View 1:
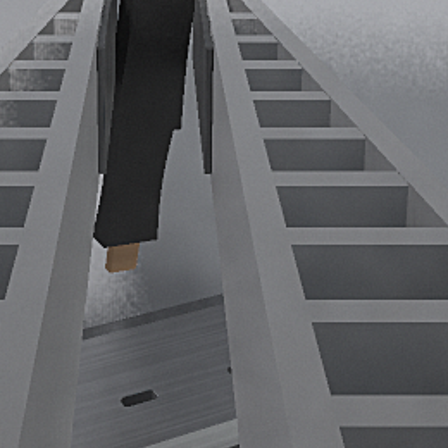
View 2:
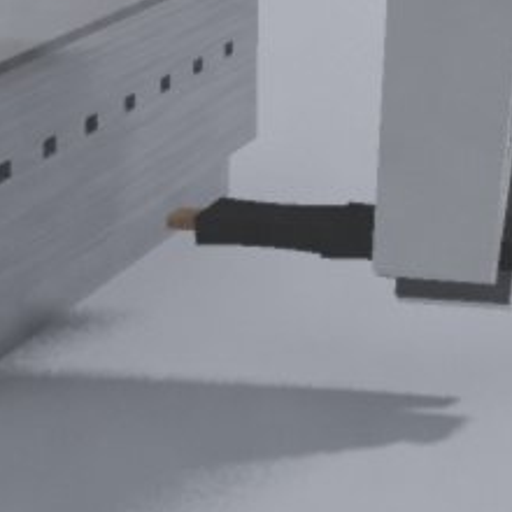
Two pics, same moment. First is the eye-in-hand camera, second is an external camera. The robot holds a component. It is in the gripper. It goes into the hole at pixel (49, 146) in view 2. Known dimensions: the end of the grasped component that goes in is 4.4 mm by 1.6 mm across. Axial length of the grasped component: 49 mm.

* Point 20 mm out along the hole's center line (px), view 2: [208, 157]
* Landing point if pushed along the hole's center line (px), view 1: [121, 366]
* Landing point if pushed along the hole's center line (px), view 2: [48, 209]
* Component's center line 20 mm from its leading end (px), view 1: [139, 135]
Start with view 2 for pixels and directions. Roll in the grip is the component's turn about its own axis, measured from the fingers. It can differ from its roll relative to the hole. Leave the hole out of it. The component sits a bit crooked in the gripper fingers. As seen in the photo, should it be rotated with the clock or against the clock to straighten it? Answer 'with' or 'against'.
with
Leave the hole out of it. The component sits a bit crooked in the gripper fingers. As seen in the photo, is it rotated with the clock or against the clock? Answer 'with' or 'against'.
against
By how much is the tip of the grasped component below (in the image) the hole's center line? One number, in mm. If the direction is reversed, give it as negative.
7.6
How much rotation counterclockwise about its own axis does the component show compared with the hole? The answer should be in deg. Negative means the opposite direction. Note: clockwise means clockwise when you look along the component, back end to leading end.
6
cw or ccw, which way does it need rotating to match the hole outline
cw
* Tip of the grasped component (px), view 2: [173, 217]
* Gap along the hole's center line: 15.8 mm
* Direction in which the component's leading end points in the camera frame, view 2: [-0.95, -0.08, 0.30]
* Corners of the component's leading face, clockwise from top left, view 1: [104, 268], [131, 263], [136, 268], [109, 273]
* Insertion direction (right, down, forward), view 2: [-0.98, -0.08, 0.16]
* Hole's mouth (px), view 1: [138, 398]
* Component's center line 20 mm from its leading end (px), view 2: [326, 229]
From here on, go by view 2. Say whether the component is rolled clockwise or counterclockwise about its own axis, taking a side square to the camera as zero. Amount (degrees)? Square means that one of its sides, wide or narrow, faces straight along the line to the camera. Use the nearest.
Can't tell exactly from this view: probably between 9° counterclockwise and 40° counterclockwise. A closer look or another angle would help.
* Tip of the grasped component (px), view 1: [120, 268]
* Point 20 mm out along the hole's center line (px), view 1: [138, 268]
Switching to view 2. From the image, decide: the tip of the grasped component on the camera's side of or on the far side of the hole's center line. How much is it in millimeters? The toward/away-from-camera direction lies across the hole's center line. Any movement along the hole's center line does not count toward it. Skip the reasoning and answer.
0.9 mm to the far side
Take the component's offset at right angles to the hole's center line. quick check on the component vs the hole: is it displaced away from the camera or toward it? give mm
away from the camera, 0.9 mm
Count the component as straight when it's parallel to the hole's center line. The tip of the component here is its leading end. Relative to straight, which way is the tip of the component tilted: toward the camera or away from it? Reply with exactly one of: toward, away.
away
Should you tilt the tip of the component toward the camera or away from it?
toward
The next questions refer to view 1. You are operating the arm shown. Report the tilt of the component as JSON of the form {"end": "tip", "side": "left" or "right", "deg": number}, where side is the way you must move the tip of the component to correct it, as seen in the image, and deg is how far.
{"end": "tip", "side": "right", "deg": 8}
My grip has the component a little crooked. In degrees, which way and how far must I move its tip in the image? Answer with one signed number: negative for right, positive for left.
-8°
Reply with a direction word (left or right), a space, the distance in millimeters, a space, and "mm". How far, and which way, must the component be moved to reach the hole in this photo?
right 2.4 mm
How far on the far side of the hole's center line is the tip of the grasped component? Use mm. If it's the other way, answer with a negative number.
7.3
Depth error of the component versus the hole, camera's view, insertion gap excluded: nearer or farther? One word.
farther
